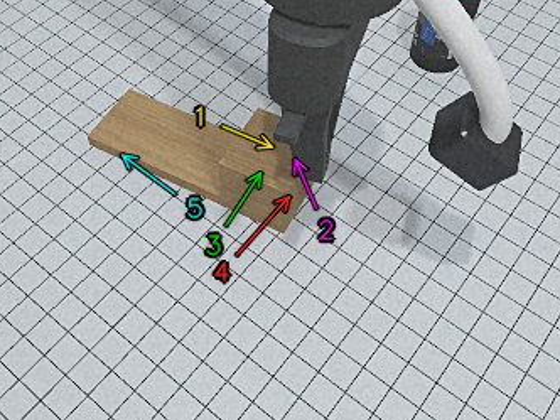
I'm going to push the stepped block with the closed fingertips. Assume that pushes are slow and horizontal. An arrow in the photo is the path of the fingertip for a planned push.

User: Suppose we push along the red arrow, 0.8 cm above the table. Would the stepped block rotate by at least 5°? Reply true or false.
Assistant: true
